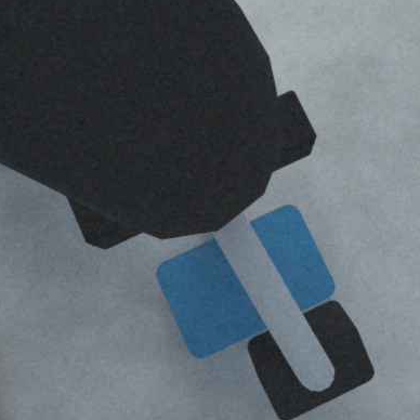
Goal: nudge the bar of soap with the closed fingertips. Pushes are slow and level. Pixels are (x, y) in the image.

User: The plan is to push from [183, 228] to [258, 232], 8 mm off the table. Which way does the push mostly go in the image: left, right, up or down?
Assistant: right

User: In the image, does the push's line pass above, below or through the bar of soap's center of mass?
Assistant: Above it

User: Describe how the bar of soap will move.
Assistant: It slides, and turns clockwise by about 15° (seen from above).
